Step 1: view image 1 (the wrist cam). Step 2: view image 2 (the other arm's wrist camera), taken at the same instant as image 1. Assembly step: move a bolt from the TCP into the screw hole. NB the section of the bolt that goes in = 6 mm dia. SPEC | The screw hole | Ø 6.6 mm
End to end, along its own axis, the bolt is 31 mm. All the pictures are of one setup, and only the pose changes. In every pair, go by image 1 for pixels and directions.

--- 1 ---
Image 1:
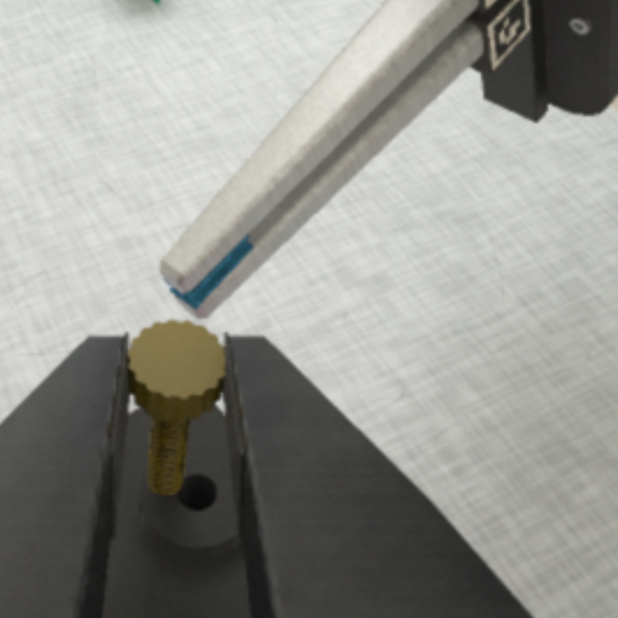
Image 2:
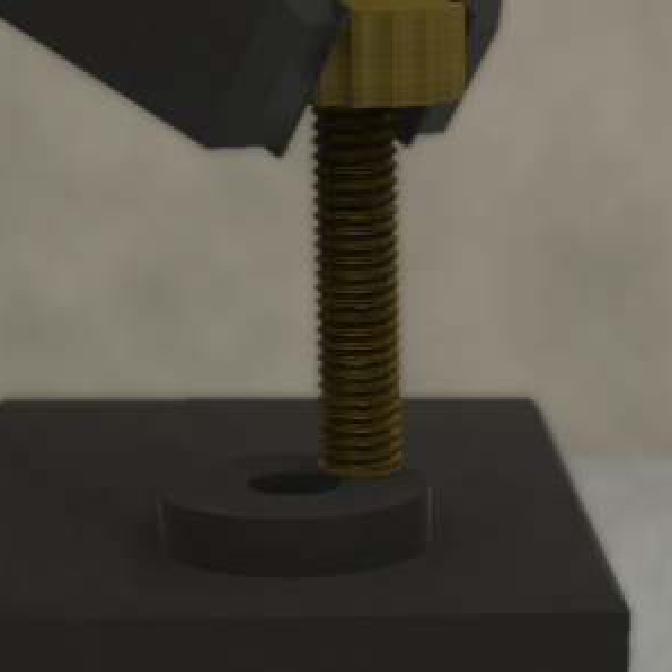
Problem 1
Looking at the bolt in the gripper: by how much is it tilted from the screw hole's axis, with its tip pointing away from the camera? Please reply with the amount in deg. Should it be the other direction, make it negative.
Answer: -3
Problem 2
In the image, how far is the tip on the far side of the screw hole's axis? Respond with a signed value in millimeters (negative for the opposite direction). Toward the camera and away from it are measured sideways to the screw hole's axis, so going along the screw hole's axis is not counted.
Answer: 1.9
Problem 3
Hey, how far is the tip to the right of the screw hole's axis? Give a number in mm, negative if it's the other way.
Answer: -5.2
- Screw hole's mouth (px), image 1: (197, 492)
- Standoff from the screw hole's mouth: 0.4 mm

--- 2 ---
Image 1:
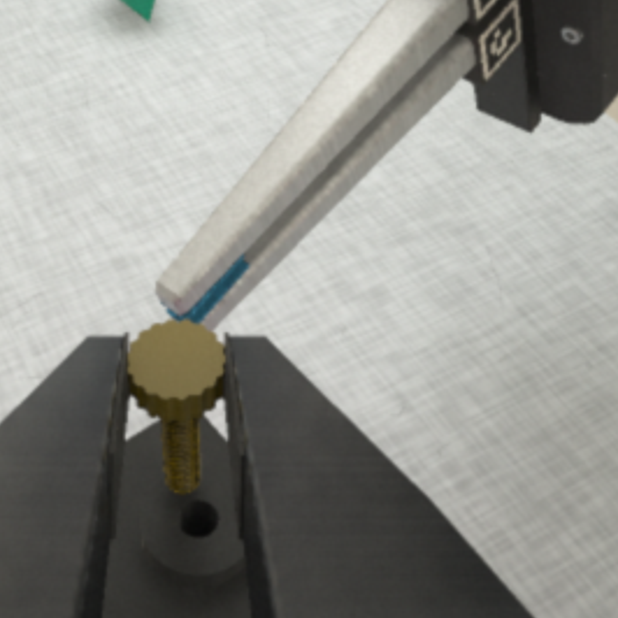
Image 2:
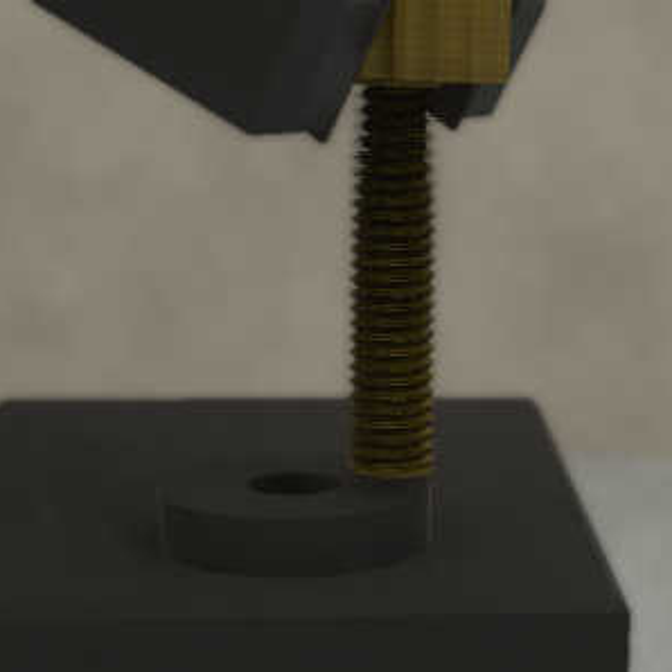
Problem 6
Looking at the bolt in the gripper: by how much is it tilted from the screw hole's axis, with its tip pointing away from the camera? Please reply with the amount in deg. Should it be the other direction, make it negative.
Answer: -1
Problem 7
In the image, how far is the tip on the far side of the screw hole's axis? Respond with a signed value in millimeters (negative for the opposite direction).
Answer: 6.4
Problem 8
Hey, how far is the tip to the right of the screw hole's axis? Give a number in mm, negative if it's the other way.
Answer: -2.4
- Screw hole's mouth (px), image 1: (198, 518)
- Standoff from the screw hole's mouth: 1.4 mm

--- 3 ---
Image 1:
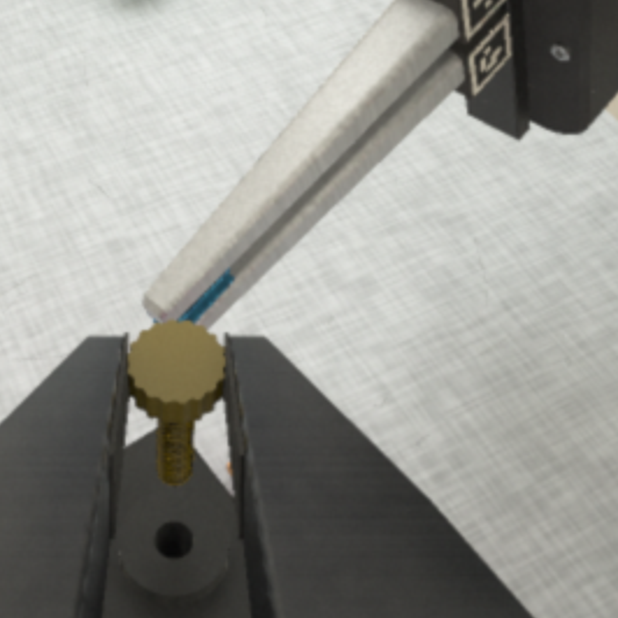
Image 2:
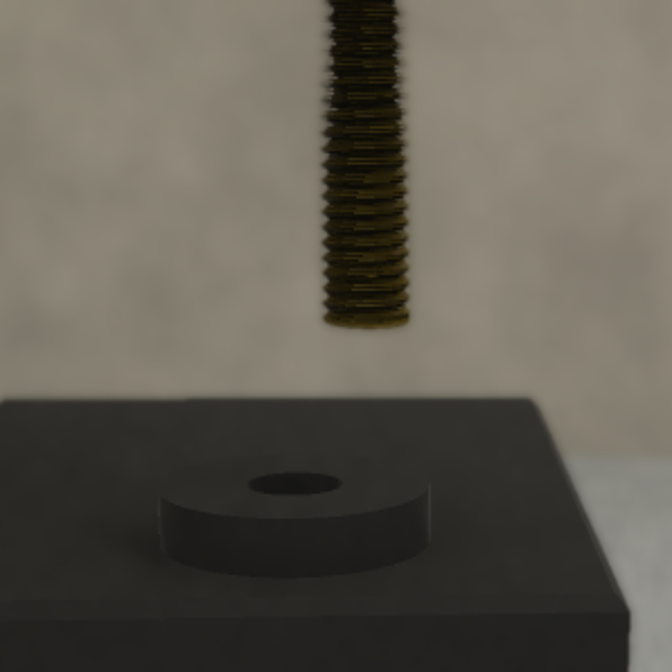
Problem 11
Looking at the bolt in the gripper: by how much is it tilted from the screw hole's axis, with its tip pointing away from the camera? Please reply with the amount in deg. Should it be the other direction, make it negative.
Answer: -1
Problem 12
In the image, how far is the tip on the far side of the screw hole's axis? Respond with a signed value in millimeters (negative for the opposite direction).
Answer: 6.4
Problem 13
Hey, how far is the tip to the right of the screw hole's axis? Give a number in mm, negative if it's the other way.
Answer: 0.2
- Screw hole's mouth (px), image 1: (173, 540)
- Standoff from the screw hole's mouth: 11.6 mm

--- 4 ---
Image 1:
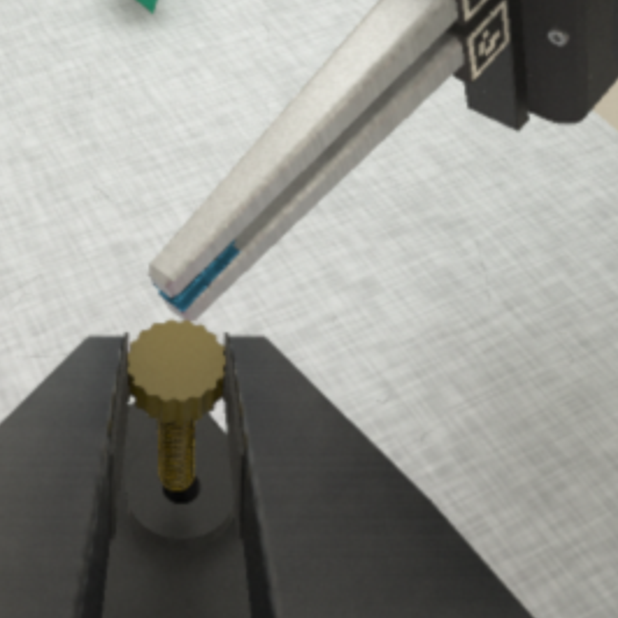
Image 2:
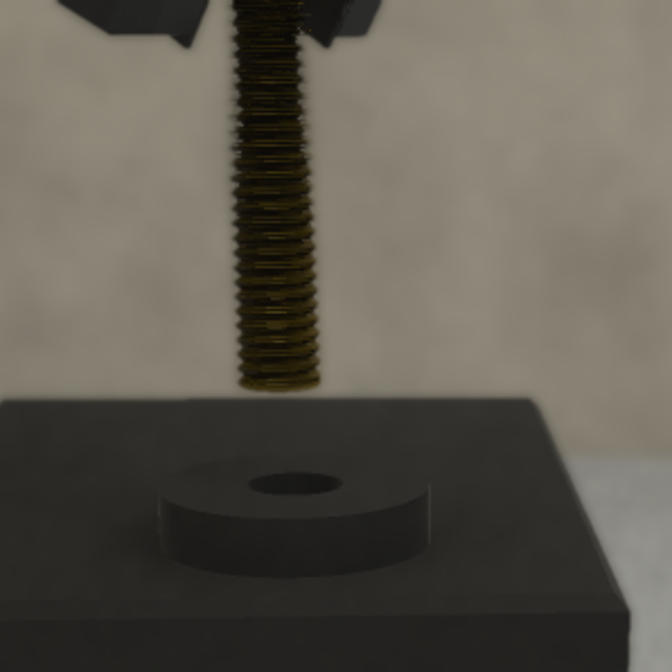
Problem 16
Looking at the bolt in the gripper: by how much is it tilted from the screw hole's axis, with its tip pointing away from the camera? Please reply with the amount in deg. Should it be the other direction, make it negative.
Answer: 0
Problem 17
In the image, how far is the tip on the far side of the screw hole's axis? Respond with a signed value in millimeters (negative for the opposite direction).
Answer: -1.6
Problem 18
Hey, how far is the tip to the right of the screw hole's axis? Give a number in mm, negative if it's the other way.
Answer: -0.8
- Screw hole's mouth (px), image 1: (181, 486)
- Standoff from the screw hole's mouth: 6.5 mm
